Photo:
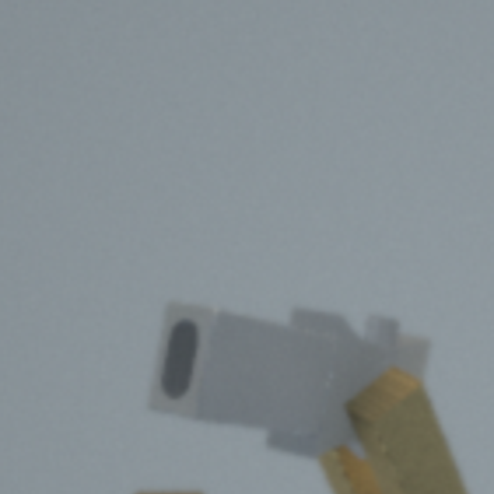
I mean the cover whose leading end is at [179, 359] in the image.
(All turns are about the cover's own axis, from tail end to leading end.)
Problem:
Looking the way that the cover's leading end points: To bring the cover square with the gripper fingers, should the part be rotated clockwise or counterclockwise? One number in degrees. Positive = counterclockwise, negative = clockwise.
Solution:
12.6
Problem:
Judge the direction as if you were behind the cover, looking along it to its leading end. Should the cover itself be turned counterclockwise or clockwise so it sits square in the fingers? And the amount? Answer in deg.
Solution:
Counterclockwise, 12.6°
